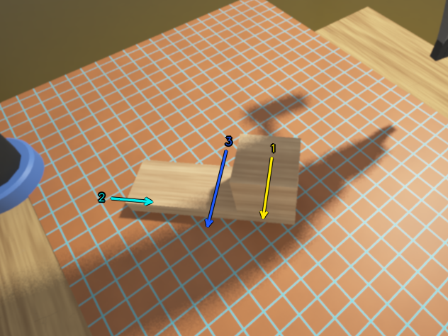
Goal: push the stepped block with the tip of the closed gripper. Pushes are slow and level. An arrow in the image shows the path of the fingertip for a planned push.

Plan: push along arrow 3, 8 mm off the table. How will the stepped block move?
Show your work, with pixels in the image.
The push goes from (226, 151) to (207, 225).
In the image, it goes mostly down.
The center of mass is at (241, 183). Projected to the push's height, it's at (243, 193).
The push's line passes left of the center of mass.
Pushing down, left of the center of mass, turns it counterclockwise.
Answer: It slides, and turns counterclockwise by about 50° (seen from above).
